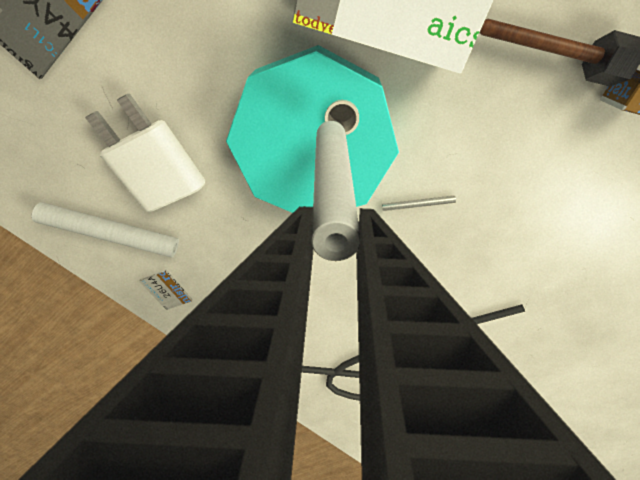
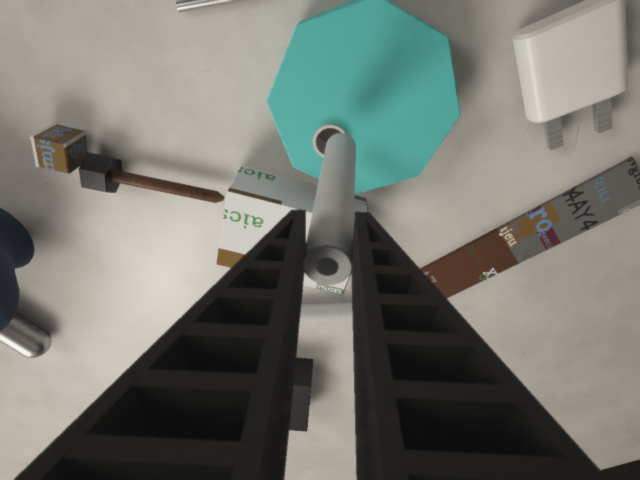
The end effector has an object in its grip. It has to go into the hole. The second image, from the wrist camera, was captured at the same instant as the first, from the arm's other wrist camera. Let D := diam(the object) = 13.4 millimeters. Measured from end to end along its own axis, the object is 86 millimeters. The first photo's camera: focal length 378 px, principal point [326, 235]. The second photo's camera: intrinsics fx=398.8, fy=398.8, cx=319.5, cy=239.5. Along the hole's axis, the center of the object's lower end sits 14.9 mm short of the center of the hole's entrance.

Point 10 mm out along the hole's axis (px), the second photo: [329, 150]
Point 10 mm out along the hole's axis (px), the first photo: [342, 125]
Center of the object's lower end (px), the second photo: [341, 147]
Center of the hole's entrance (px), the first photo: [342, 118]

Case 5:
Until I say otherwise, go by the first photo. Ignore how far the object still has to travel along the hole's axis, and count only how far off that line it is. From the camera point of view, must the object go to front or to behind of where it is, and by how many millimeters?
To front, 3.2 mm

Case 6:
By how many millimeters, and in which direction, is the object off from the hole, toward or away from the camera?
3.2 mm away from the camera

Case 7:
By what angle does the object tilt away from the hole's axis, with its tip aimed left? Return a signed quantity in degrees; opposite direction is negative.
2

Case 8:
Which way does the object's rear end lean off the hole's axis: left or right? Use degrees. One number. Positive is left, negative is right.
-2
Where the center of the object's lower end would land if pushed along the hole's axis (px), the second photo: [341, 136]
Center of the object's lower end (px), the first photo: [330, 135]
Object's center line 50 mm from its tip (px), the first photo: [333, 183]
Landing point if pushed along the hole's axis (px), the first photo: [331, 125]
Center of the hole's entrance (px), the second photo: [330, 142]

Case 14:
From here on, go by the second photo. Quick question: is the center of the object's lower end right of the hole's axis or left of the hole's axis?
Right

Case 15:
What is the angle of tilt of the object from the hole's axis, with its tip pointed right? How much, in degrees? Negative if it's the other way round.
2

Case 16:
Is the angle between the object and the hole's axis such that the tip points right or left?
Right
